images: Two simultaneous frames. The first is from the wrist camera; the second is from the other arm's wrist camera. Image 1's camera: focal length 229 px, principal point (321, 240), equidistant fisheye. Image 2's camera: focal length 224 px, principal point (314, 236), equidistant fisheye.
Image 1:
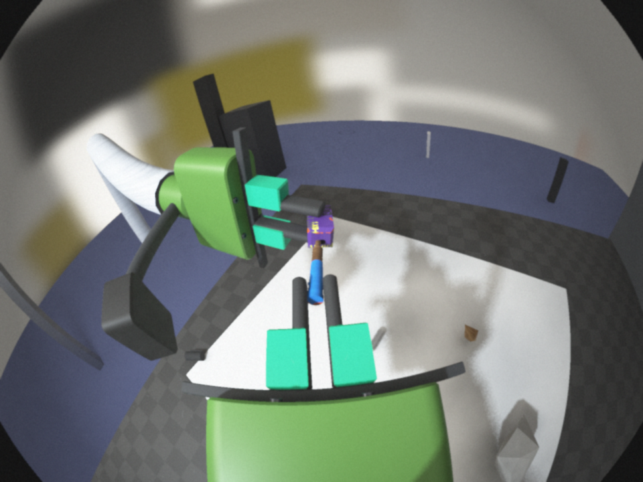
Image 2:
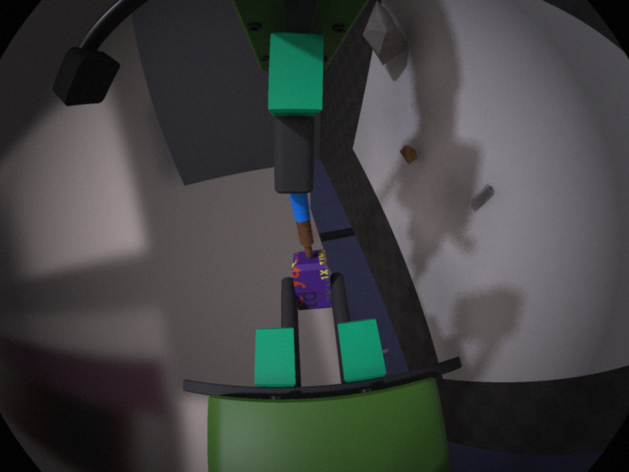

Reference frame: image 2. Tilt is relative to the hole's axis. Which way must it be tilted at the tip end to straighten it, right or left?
left
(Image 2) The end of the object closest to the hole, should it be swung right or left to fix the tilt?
It should be swung left.
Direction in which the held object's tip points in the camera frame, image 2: [0.13, 0.85, 0.50]
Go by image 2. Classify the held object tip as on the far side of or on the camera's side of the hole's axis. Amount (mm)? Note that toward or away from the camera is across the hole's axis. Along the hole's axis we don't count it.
Camera's side, 2.9 mm
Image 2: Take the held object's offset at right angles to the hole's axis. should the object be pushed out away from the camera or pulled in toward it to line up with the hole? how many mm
pushed out away from the camera, 2.9 mm
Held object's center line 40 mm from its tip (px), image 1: (315, 290)
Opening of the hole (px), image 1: (322, 241)
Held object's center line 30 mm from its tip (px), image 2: (299, 198)
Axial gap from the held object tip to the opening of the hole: 1.7 mm
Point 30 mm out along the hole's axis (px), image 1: (325, 277)
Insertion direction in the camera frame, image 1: [-0.06, -0.67, 0.74]
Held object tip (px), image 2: (309, 255)
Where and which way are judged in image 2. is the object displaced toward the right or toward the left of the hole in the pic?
toward the left
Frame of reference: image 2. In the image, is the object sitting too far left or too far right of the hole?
Left
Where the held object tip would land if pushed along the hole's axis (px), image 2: (309, 258)
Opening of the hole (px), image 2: (312, 255)
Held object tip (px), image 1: (318, 241)
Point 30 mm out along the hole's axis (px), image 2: (307, 197)
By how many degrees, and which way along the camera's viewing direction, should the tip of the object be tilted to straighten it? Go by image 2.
5° toward the camera
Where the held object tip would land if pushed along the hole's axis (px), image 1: (318, 240)
